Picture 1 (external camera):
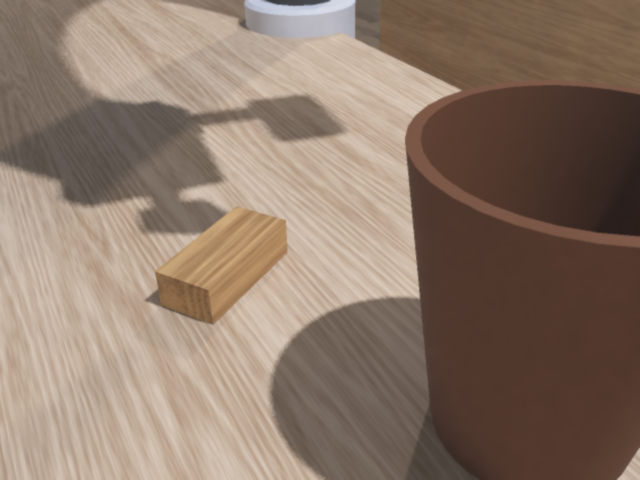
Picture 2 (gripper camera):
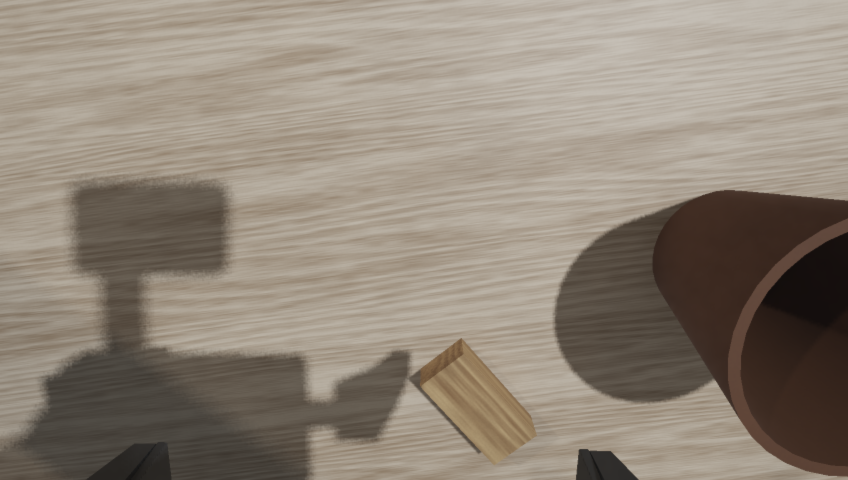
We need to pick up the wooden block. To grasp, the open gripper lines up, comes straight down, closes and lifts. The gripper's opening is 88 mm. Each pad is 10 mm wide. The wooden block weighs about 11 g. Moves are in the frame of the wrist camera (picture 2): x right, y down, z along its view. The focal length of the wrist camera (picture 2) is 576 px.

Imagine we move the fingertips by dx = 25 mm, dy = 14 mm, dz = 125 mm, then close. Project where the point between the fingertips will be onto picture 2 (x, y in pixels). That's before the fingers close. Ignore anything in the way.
(456, 385)

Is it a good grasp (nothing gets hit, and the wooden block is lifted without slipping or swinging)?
Yes
